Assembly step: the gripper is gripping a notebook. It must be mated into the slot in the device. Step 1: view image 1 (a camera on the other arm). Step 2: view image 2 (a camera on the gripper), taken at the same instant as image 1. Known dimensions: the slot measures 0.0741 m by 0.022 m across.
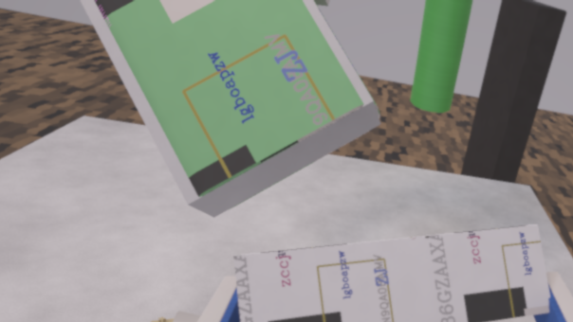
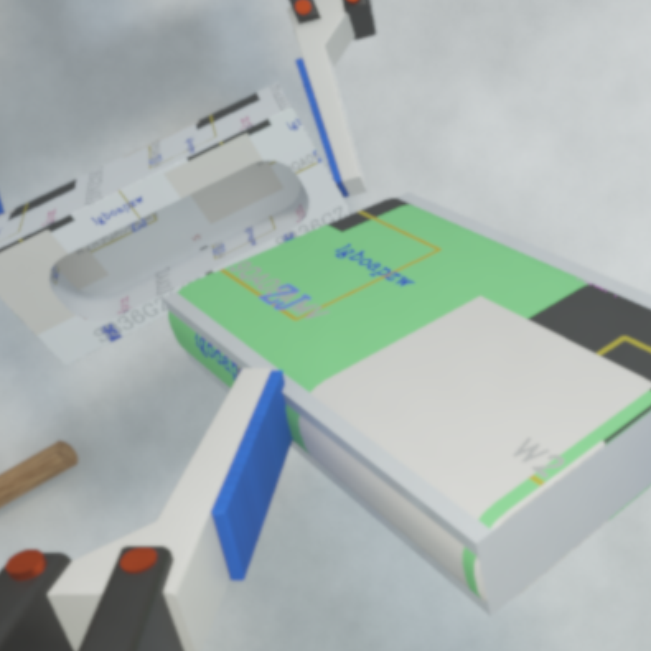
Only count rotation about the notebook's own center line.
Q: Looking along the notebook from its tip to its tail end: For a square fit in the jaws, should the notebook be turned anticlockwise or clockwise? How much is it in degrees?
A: 8.3° anticlockwise
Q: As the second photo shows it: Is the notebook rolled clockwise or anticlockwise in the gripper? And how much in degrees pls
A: 8.3° anticlockwise
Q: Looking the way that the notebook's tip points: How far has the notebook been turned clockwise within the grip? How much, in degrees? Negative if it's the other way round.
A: -8.3
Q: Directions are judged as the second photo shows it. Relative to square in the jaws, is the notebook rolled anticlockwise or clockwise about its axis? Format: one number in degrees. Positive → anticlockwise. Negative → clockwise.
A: 8.3
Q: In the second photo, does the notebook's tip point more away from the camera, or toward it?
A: away
